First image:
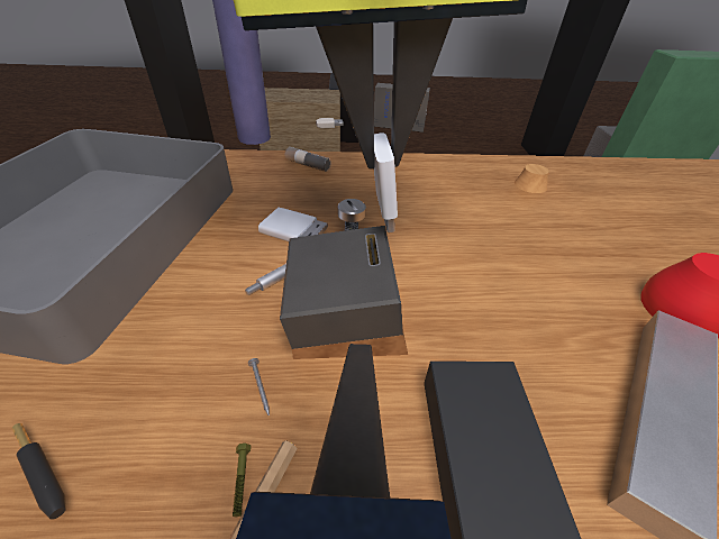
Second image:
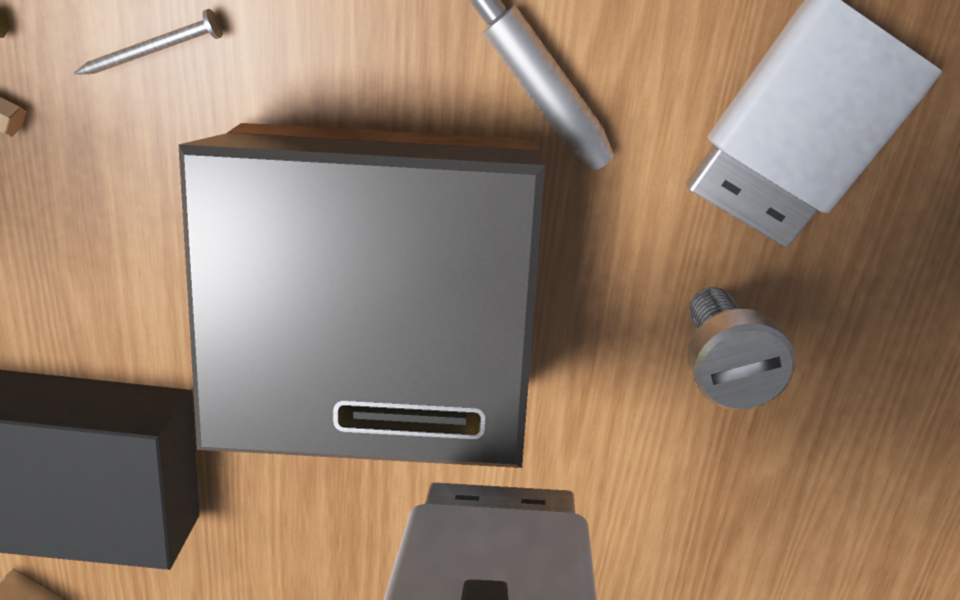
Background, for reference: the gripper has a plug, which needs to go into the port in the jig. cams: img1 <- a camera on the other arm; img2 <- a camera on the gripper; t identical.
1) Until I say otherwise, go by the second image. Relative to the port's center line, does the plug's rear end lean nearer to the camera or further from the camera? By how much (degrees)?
0°
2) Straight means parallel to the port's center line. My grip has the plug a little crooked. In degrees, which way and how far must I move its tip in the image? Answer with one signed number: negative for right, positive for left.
3°
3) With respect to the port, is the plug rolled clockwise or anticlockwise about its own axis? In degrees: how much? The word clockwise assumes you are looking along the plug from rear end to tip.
Anticlockwise, 1°
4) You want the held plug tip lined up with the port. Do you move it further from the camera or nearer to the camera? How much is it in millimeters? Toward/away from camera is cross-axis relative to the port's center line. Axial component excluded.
Nearer, 11.4 mm
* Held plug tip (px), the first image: (387, 218)
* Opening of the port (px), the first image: (372, 248)
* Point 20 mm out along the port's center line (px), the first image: (369, 222)
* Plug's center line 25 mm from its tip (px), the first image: (384, 185)
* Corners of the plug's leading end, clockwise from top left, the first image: (380, 205), (387, 204), (395, 232), (387, 233)
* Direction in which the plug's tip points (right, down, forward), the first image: [0.12, 0.70, 0.70]
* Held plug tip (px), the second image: (501, 496)
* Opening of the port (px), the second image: (409, 420)
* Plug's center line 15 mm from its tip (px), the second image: (497, 537)
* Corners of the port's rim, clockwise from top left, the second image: (337, 404), (481, 412), (480, 435), (337, 427)
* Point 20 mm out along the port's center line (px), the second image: (397, 466)
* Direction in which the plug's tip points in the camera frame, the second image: [0.06, -0.27, 0.96]
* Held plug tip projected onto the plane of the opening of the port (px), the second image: (501, 478)
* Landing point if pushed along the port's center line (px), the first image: (388, 227)
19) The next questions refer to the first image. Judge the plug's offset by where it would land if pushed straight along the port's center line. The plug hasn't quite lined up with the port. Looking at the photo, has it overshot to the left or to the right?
It has overshot to the right.
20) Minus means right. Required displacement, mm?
11.7 mm
